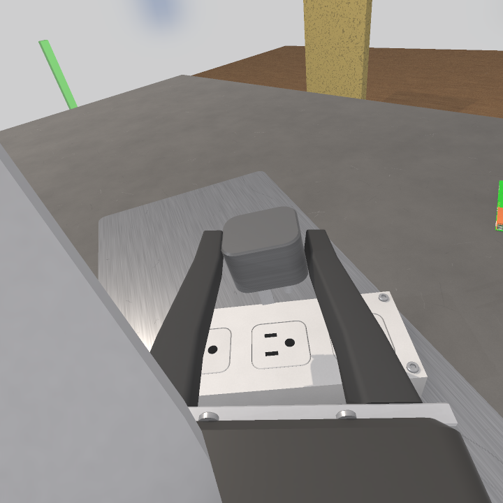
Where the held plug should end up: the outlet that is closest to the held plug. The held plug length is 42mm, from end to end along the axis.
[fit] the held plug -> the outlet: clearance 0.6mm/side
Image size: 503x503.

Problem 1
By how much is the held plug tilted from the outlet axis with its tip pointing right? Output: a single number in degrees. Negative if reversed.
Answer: 6
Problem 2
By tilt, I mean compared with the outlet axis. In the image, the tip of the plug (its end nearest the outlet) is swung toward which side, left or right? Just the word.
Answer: right
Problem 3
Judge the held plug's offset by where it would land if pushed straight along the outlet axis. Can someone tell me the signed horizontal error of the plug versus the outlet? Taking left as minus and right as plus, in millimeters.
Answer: +3 mm
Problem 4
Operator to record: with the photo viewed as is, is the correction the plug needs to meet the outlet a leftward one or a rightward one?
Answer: Leftward
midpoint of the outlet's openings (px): [279, 343]
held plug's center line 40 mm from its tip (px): [260, 232]
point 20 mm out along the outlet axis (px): [276, 321]
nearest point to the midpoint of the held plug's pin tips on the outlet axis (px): [272, 295]
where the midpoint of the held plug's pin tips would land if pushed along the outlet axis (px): [284, 340]
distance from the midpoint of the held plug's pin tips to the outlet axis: 3 mm
